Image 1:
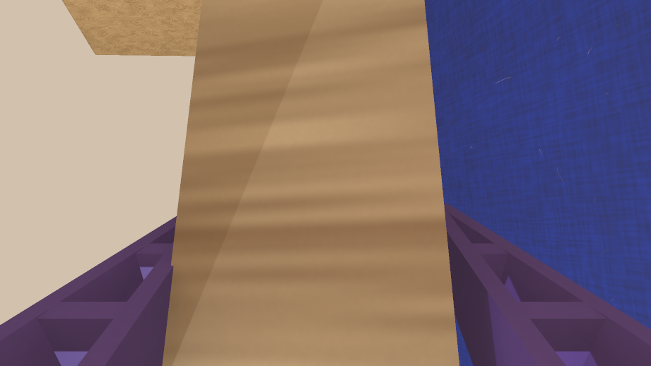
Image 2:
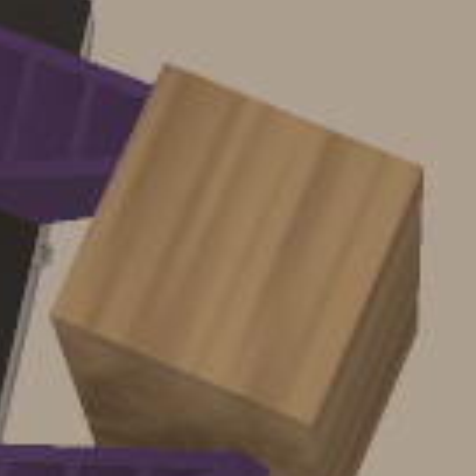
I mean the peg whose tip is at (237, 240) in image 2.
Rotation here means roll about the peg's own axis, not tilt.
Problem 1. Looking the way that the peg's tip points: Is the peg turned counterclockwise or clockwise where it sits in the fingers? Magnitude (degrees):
Counterclockwise, 12°
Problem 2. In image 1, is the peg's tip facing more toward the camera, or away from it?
Away
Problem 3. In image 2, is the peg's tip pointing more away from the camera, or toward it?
Toward
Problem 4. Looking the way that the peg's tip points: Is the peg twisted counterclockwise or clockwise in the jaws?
Counterclockwise
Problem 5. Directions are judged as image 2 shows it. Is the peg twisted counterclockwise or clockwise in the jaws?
Clockwise
